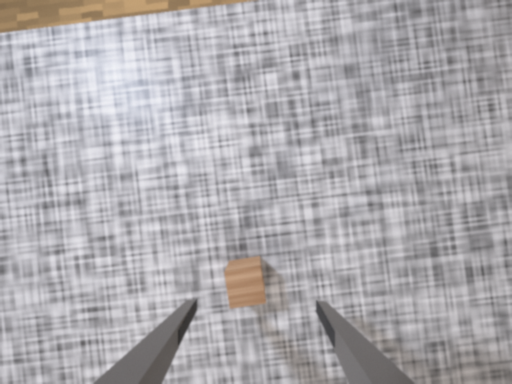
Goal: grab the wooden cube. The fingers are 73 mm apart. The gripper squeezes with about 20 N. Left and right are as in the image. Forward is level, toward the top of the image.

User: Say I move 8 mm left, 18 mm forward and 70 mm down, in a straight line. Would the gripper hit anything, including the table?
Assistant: Yes.

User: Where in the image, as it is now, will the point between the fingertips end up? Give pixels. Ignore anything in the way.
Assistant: [248, 247]

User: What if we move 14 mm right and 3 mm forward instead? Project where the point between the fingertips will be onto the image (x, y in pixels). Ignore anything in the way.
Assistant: [278, 301]

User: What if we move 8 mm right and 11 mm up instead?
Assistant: [270, 315]

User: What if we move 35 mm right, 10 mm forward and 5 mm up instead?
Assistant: [314, 291]

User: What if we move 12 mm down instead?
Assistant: [256, 295]

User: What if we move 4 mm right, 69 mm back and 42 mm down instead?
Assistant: [261, 363]

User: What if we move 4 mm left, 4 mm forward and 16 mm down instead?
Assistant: [250, 287]
